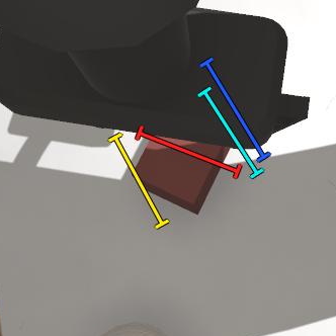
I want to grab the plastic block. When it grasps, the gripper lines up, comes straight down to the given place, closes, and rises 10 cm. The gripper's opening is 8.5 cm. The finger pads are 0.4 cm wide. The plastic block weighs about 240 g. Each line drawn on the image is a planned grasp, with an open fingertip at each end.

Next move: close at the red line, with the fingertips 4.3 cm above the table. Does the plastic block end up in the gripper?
Yes.
